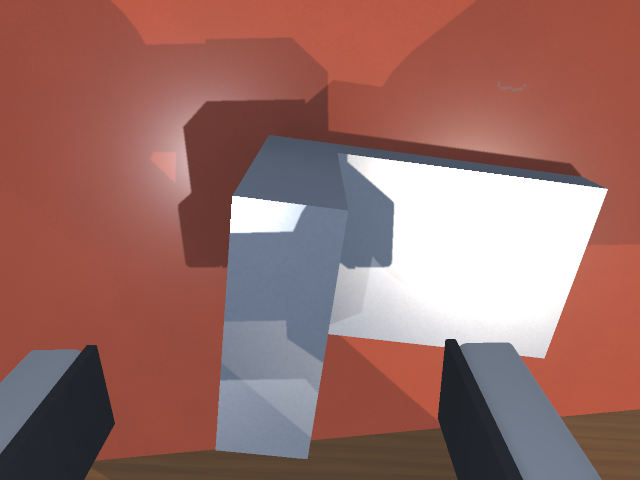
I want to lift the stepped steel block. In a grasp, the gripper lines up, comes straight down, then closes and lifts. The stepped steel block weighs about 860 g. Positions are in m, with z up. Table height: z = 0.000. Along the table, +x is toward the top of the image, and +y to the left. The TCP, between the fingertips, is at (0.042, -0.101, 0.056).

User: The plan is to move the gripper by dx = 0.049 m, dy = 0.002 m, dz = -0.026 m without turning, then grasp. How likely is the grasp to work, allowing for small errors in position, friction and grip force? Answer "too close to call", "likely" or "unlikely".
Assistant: unlikely

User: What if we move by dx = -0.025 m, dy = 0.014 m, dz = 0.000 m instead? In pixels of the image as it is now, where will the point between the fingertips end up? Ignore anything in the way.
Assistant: (214, 476)

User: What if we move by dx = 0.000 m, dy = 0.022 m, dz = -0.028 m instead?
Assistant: (197, 309)
